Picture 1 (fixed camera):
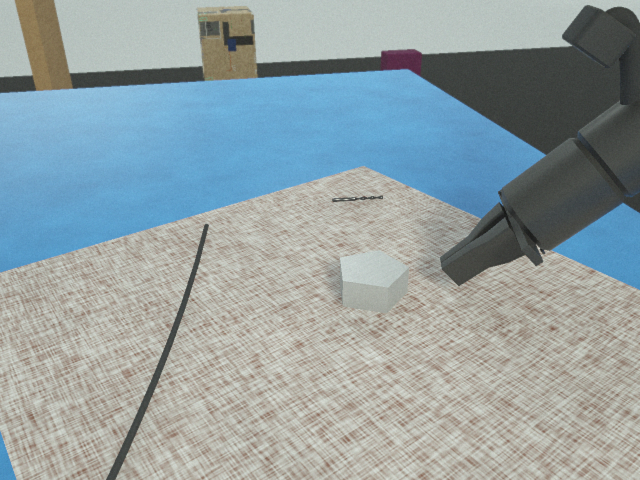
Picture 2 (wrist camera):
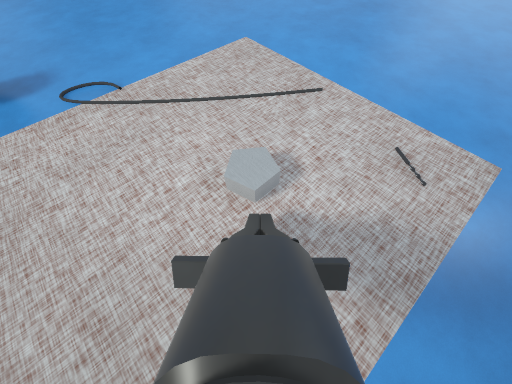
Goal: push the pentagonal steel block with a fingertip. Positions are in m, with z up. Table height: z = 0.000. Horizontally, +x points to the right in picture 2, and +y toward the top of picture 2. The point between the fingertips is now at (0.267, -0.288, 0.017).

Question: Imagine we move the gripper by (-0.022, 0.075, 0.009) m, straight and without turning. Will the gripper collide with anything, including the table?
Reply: Yes.

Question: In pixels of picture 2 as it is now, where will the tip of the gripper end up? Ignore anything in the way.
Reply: (237, 149)

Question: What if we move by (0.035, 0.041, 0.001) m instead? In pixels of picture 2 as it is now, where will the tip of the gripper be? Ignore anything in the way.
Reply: (296, 182)

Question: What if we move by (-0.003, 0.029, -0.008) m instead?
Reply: (256, 199)
